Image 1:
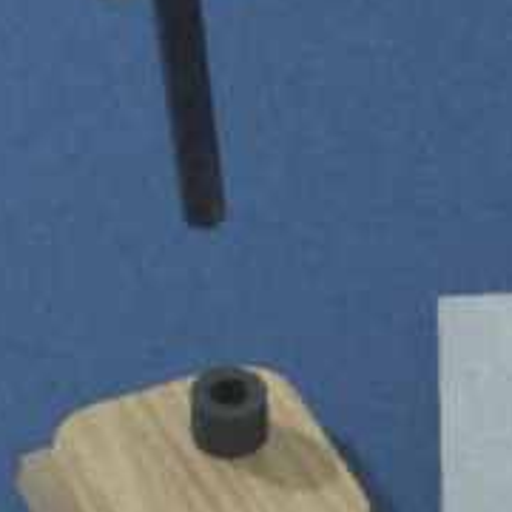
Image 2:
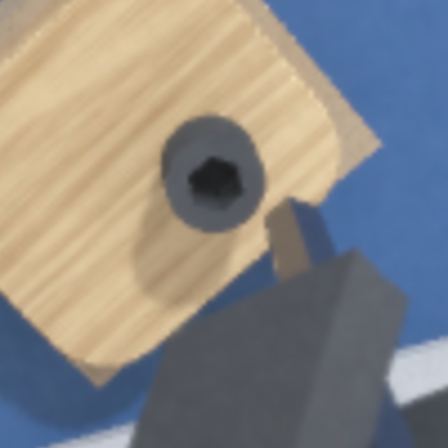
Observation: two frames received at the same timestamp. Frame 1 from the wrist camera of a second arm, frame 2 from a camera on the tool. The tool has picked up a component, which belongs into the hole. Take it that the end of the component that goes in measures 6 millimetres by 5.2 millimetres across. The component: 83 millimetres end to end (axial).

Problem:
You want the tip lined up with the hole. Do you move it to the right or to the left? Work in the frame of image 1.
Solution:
right
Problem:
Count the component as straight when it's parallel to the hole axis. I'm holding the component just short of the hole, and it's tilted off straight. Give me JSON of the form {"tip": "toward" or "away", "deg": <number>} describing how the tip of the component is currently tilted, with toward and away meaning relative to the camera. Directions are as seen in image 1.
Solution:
{"tip": "away", "deg": 2}
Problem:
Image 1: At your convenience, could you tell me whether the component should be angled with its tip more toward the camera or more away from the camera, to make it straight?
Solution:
Toward
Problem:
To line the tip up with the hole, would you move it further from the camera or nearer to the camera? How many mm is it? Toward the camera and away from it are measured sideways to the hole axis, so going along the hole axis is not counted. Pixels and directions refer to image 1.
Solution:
nearer, 6 mm
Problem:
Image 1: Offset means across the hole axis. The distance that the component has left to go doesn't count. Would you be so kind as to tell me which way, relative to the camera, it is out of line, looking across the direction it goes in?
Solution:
Away from the camera
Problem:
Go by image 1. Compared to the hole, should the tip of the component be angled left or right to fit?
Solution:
Left.
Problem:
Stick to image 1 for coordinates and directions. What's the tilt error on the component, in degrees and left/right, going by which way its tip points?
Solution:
4° right
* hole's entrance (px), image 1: [229, 392]
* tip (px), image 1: [204, 218]
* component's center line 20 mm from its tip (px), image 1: [189, 99]
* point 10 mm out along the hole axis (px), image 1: [227, 340]
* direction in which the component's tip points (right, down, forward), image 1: [-0.07, 0.67, 0.74]
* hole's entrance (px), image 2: [216, 184]
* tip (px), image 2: [293, 225]
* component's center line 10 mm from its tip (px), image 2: [303, 255]
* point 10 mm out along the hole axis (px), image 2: [225, 214]
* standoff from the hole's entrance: 27 mm
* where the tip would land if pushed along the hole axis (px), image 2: [258, 144]
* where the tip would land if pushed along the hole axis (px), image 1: [209, 365]
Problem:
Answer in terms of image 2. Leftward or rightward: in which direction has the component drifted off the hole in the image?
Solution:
Rightward
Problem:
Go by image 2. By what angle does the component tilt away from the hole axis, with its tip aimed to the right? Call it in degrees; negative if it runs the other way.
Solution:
2
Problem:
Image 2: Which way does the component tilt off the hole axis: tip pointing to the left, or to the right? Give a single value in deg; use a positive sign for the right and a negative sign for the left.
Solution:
2
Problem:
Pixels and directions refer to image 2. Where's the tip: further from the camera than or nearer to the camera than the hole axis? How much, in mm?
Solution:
nearer, 2 mm
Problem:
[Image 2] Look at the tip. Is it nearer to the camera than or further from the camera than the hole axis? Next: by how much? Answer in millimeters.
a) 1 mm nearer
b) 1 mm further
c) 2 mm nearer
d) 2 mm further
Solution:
c
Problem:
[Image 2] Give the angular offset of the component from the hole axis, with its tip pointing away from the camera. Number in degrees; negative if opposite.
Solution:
4
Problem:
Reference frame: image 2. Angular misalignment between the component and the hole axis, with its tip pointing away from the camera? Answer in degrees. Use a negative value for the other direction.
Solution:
4
